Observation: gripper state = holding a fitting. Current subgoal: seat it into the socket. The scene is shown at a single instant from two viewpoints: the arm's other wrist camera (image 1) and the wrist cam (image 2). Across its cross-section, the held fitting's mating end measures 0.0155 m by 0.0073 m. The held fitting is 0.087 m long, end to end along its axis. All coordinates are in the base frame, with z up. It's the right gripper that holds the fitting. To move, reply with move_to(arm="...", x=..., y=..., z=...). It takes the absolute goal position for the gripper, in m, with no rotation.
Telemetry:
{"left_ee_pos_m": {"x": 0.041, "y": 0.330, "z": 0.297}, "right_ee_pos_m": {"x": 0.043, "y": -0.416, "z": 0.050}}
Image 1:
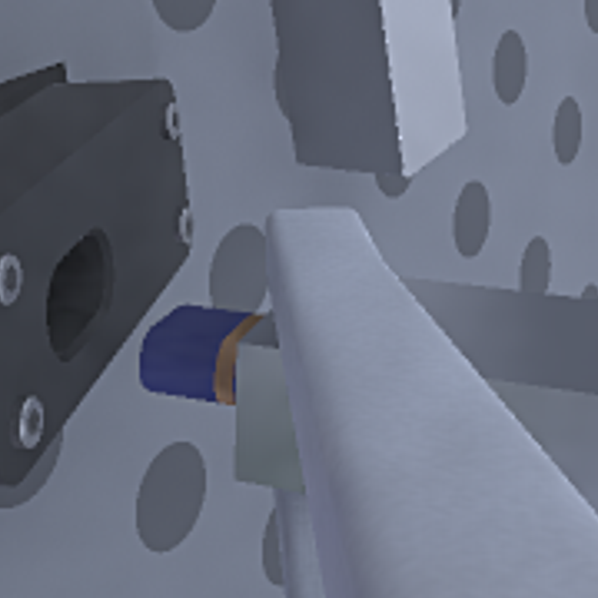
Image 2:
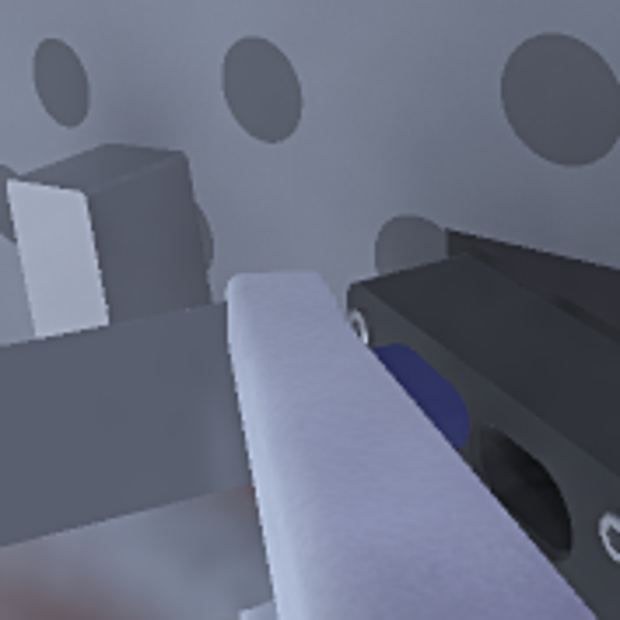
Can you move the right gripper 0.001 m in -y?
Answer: move_to(arm="right", x=0.043, y=-0.417, z=0.050)
